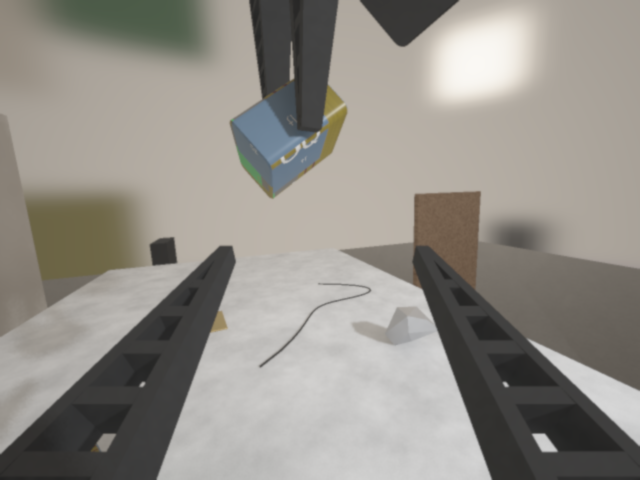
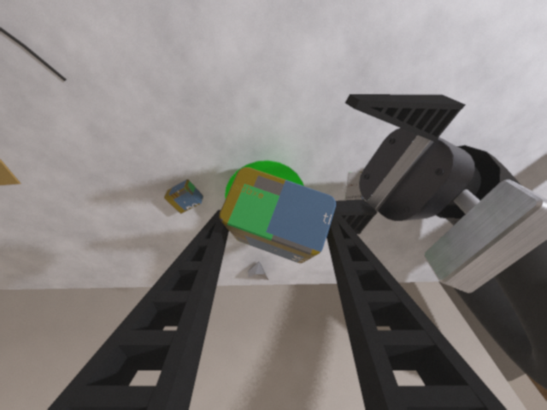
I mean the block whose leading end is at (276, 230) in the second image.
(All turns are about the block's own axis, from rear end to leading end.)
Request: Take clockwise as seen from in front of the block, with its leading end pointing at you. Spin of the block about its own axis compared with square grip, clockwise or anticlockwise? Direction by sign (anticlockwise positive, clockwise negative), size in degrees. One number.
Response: 20

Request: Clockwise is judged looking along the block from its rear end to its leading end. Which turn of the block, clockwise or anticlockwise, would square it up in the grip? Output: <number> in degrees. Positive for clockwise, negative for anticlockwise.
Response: -20

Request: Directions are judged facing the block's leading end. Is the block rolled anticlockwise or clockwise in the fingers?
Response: Anticlockwise
